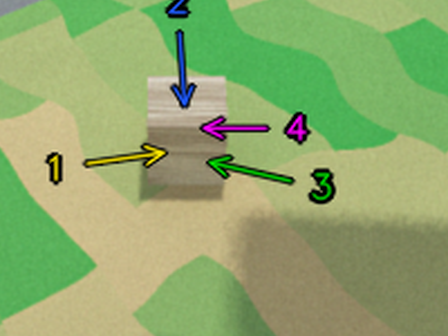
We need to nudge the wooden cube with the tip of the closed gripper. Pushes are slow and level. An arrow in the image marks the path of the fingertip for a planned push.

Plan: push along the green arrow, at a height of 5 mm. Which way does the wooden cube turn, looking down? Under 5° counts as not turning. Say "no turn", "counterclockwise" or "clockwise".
clockwise
